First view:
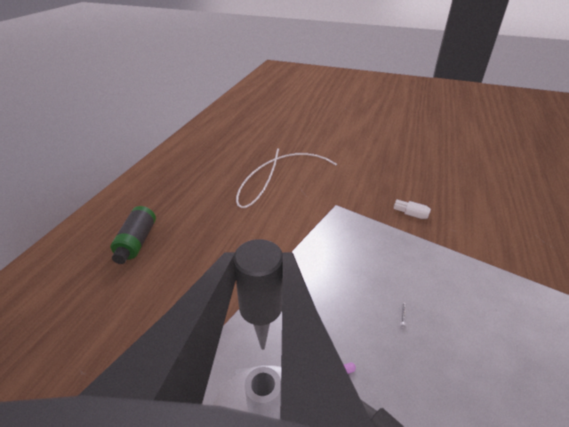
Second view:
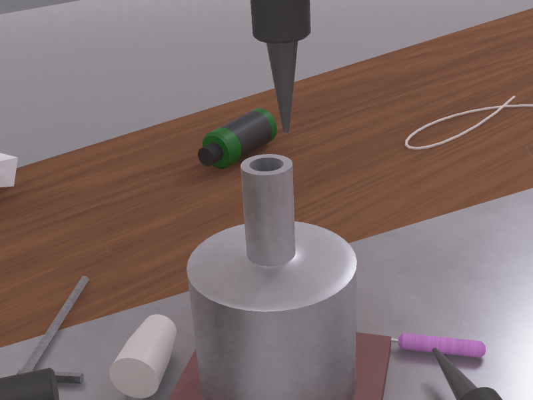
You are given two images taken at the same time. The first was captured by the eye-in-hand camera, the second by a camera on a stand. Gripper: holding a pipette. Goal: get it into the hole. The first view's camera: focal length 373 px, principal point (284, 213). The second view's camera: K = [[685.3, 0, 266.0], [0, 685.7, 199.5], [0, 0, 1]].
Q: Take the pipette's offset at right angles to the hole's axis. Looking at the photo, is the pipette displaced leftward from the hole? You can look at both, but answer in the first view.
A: No
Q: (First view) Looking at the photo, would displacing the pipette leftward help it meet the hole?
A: Yes
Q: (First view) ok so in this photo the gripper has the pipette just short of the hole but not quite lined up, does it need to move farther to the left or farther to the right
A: farther to the left
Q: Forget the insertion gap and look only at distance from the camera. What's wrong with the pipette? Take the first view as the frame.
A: Too far from the camera.
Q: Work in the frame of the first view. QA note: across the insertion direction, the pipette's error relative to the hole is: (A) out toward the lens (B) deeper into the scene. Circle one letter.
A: B
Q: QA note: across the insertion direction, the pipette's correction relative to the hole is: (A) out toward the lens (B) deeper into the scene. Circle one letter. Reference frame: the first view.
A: A
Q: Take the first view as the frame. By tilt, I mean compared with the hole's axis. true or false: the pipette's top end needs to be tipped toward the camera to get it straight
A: false
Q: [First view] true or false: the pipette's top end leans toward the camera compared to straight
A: true
